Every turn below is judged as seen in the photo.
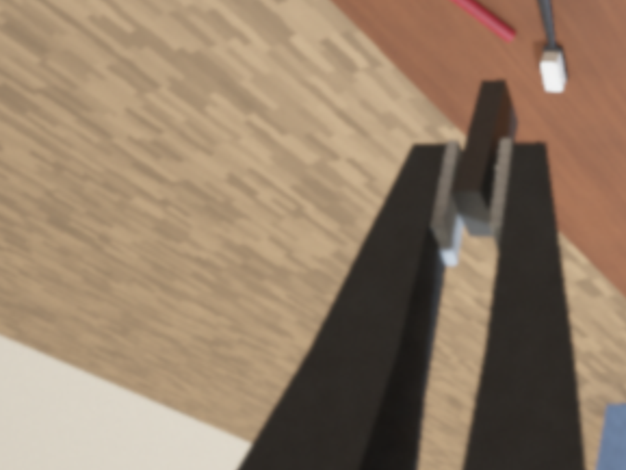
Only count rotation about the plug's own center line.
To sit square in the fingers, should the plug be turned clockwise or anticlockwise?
clockwise
